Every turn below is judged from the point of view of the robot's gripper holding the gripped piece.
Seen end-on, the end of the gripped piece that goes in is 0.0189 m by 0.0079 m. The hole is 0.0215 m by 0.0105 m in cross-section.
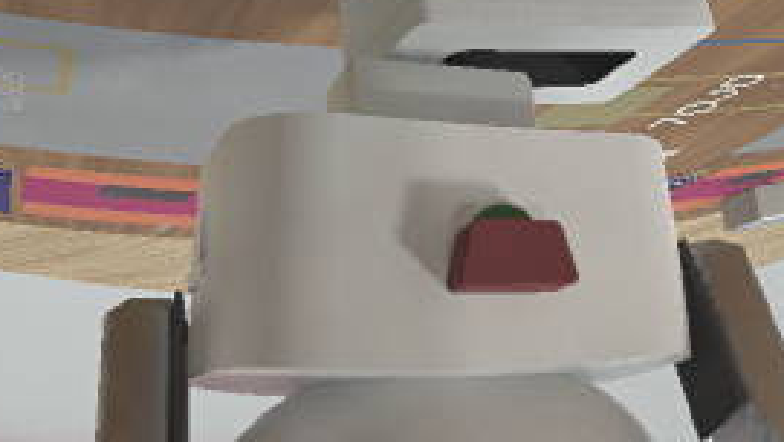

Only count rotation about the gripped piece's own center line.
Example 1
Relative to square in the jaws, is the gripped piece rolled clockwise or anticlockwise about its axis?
clockwise
